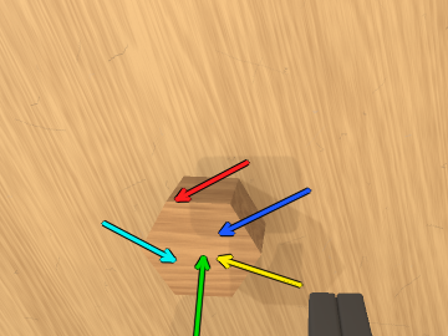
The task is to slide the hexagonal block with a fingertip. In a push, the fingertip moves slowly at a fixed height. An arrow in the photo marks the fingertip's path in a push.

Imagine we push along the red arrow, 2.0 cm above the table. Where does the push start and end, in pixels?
From (247, 162) to (177, 199)

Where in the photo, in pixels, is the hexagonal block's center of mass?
(207, 235)

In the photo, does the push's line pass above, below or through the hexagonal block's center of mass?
Above it

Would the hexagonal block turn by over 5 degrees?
Yes
